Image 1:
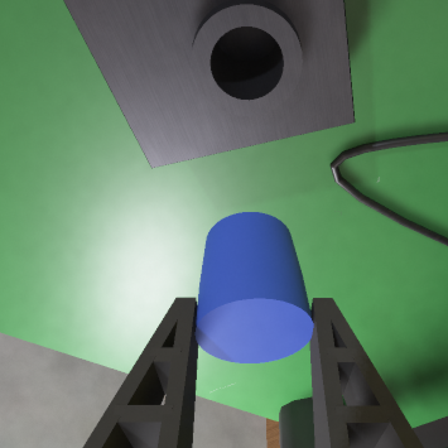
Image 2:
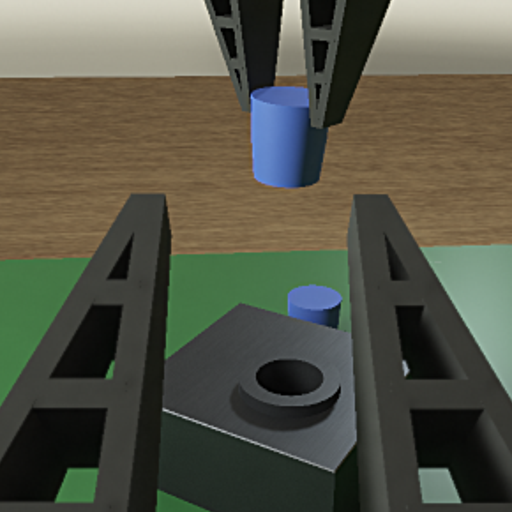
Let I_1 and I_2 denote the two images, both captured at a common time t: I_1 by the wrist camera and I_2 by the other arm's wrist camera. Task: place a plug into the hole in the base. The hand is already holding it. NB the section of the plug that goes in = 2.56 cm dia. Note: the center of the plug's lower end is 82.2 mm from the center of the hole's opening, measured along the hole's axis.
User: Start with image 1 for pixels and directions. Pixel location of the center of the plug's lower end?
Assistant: x=248, y=244
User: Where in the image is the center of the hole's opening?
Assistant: x=247, y=65
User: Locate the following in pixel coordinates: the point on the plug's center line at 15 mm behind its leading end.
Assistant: x=251, y=288
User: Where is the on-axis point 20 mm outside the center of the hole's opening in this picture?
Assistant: x=247, y=96
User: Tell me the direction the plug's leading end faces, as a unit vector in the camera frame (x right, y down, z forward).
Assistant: [-0.06, -0.81, 0.59]
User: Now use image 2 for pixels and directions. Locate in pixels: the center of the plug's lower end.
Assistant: x=286, y=176
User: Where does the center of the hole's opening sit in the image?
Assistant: x=289, y=376
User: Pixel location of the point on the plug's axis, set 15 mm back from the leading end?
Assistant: x=289, y=134
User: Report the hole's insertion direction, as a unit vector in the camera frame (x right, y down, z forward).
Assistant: [-0.01, 0.94, 0.35]
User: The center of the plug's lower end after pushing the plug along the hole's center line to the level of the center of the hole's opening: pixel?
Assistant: x=281, y=381
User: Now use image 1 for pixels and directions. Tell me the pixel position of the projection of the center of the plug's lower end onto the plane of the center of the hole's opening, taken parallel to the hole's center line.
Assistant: x=247, y=78
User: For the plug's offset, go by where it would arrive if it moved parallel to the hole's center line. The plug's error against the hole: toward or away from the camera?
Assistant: Away
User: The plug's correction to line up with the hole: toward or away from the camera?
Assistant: Toward
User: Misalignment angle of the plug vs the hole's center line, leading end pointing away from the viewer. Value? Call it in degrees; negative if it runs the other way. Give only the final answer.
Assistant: 0
